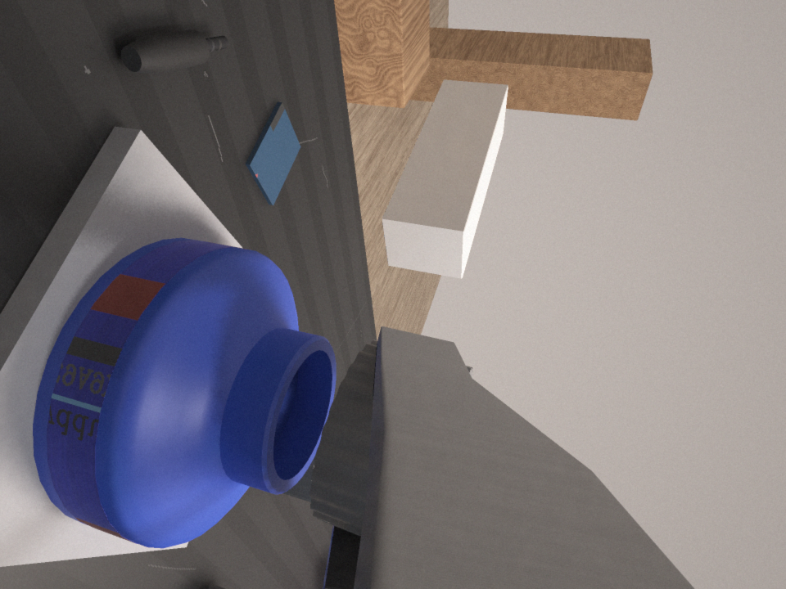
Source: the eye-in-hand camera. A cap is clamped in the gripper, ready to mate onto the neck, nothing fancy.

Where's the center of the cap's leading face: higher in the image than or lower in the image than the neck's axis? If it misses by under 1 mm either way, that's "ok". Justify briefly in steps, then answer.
Leading end at (352, 426), neck at (306, 413)
Gap along the axis ≈ 13.7 mm
Pushed straight on, it lands at (305, 413)
Its miss has a component of 0.4 px toward the bottom of the picture
Scale that way ≈ 3.76 px/mm
Offset = 0.4 / 3.76 = 0.1 mm
So: ok

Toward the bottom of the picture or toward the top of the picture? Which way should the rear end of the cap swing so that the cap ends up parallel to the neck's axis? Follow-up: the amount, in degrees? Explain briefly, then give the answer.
Leading end at (352, 426)
10 mm back along its center line: (386, 438)
If it were straight, that would be at (387, 435)
The difference has a component of 2.4 px toward the bottom of the picture
At about 3.93 px/mm, that's 2.4 / 3.93 = 0.6 mm
Its rear end leans asin(0.6 / 10) = 3° that way, so its leading end points toward the top of the picture
So: 3° up

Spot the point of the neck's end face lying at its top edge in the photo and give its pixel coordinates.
(327, 341)

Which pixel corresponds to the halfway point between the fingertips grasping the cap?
(391, 433)

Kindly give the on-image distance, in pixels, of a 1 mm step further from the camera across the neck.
1.3

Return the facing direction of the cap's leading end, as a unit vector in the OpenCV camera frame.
[-0.94, -0.24, 0.25]
